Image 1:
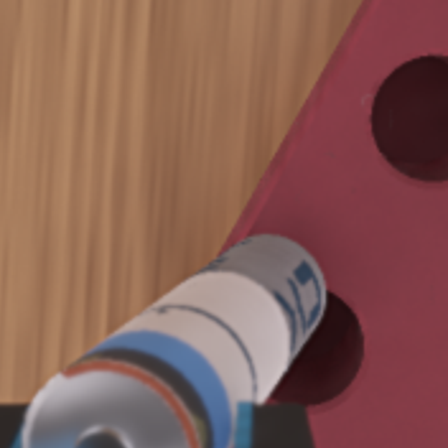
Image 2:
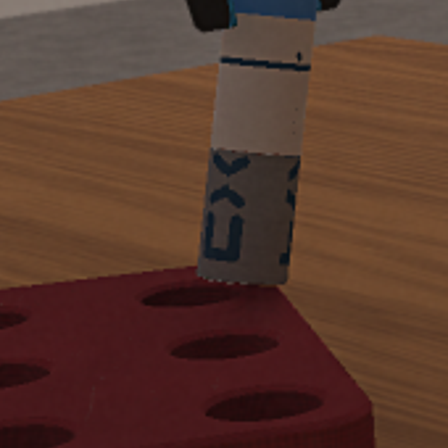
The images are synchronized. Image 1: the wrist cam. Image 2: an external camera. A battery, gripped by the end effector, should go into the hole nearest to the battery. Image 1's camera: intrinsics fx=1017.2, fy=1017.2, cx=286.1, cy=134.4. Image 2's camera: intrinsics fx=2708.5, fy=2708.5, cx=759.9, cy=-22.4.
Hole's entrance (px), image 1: (301, 348)
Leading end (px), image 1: (269, 291)
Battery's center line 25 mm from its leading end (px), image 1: (225, 336)
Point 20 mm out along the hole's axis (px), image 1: (304, 390)
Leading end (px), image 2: (241, 280)
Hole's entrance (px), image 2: (190, 293)
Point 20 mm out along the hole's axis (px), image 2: (184, 197)
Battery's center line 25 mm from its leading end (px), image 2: (255, 157)
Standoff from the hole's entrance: 3 mm
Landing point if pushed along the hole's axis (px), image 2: (242, 294)
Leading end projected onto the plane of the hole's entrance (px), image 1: (269, 286)
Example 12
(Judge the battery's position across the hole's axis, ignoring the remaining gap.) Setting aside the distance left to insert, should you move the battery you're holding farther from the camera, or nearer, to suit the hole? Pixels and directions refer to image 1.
Farther
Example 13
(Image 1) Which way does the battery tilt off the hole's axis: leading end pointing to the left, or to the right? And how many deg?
12.8° right
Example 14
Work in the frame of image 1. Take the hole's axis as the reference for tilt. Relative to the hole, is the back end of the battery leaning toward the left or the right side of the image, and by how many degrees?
Toward the left side, 12.8 degrees
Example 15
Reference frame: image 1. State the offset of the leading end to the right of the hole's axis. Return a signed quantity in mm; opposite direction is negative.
-5
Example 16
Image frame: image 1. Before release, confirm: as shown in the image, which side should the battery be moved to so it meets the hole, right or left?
Right
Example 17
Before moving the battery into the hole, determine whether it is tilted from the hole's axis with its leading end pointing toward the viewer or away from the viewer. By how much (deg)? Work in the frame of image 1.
0.2° toward
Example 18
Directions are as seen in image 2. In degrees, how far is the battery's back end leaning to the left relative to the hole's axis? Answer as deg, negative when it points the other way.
-9.9
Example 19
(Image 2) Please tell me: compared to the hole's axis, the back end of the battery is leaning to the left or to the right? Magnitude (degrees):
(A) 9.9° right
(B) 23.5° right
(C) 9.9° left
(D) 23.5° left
A
